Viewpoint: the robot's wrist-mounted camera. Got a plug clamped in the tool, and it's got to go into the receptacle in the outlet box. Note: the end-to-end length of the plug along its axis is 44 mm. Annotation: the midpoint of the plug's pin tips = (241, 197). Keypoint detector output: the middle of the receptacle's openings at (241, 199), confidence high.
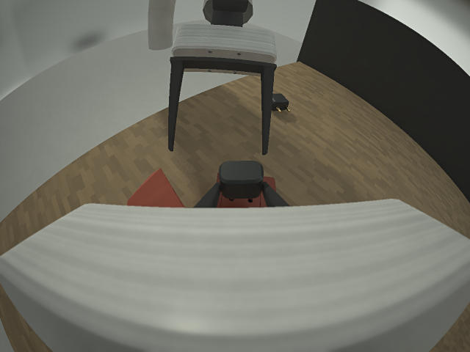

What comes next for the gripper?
Tilt the plug's tail end 9 deg to the right, pivoting on its lower end. Move the plug 1.6 mm further from the camera. Then guide it straight in.
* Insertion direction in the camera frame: [-0.15, 0.59, 0.79]
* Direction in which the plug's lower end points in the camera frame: [0.01, 0.60, 0.80]
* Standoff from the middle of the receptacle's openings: 6.6 mm
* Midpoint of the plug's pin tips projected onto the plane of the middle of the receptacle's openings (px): (240, 200)
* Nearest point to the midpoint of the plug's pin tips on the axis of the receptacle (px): (242, 196)
